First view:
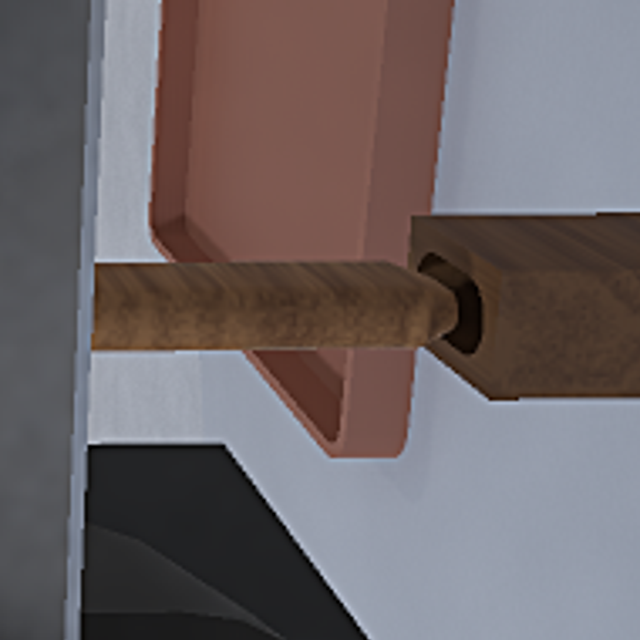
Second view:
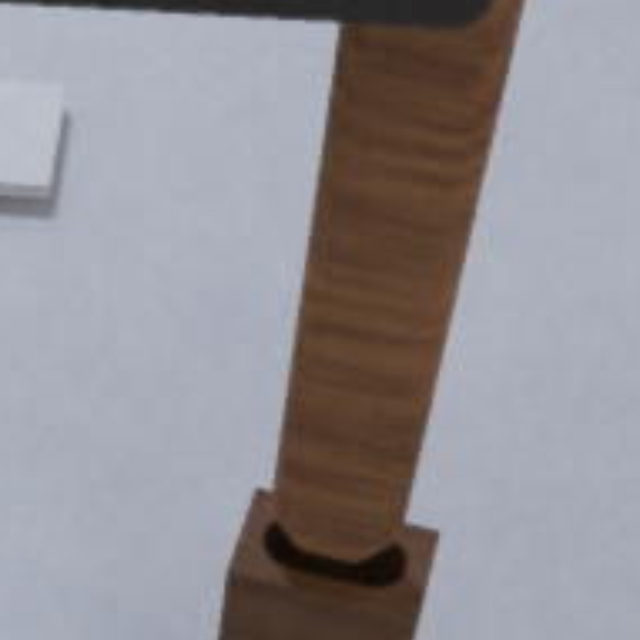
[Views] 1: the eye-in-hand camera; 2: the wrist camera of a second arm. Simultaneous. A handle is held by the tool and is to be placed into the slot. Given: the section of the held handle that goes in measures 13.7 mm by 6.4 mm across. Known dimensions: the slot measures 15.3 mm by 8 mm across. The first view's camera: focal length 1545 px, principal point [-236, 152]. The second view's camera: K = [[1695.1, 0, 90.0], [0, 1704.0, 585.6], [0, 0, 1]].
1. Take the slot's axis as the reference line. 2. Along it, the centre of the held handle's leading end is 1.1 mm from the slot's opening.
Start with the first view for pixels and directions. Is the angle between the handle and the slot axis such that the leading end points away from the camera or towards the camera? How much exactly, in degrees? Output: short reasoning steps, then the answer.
If it were straight, the handle would be seen about 66° from end-on
It's seen about 66° from end-on
Its back end leans 66 - 66 = 0°
=> 0°
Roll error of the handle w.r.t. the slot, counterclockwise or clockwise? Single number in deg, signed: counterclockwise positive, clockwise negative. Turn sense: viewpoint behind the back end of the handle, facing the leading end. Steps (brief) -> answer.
Across its leading end, its midline runs from [437, 320] to [441, 284]
Matched to the slot, that would run from [437, 320] to [441, 284]
So it's rolled about 0°
=> 0
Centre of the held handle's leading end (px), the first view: [439, 302]
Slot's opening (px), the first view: [448, 302]
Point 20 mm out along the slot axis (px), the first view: [250, 304]
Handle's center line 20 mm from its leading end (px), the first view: [240, 304]
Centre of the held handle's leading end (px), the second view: [331, 543]
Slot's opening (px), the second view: [335, 550]
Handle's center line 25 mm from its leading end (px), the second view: [365, 356]
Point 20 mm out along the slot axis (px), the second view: [362, 406]
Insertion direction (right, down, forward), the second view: [-0.03, 0.67, 0.74]
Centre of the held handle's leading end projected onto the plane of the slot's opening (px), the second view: [329, 550]
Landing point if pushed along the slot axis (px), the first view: [450, 302]
